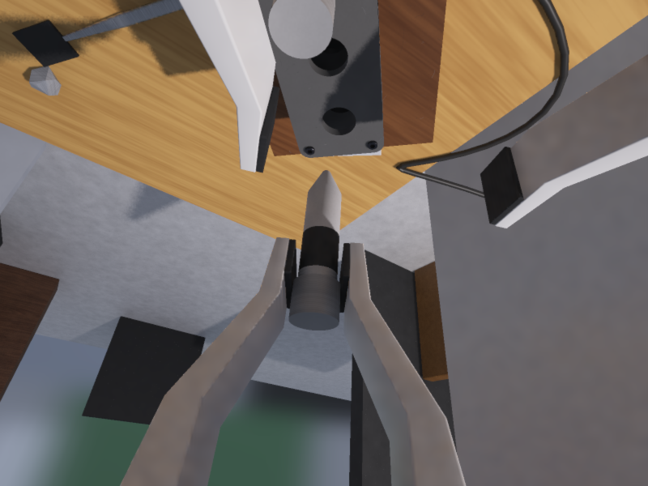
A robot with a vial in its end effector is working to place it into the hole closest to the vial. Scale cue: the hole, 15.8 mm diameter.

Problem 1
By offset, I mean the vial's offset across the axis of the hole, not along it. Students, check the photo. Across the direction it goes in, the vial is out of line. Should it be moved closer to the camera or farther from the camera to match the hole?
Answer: Closer
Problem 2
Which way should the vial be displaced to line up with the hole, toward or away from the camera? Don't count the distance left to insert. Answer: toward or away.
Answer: toward
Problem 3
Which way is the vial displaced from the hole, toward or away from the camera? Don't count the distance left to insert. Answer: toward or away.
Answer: away
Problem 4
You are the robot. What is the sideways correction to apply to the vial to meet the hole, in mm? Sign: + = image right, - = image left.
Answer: +3.8 mm
